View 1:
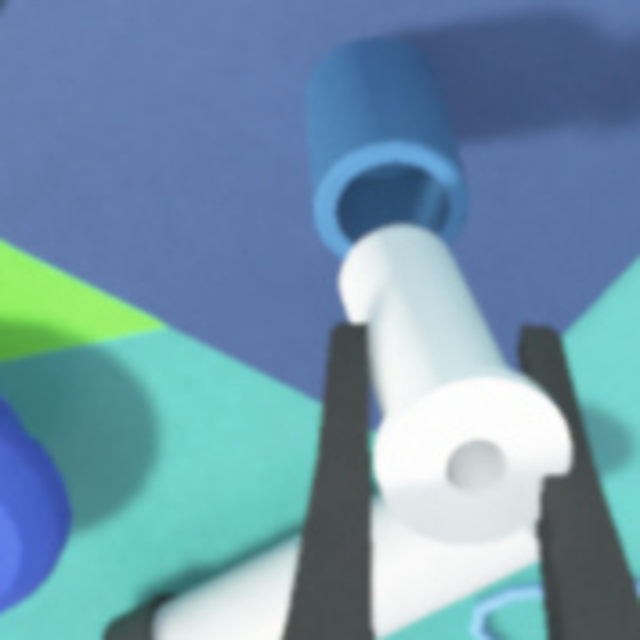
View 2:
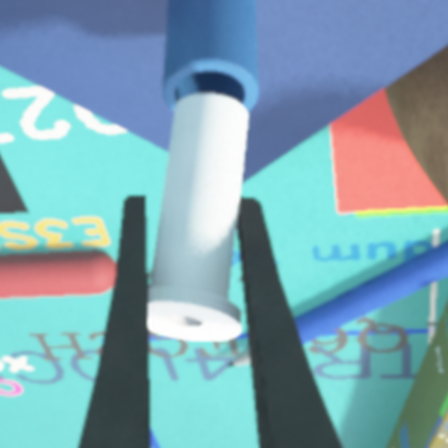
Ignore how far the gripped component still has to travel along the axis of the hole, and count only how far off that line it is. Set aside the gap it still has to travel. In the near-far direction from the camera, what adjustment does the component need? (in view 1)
Move it nearer the camera.
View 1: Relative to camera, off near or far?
Far
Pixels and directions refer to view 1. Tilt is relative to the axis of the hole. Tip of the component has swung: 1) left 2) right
1
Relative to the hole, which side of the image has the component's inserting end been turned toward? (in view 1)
Left
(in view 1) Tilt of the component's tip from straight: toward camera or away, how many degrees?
Away, 10°
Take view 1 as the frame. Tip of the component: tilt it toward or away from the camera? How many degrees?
Toward, 10°
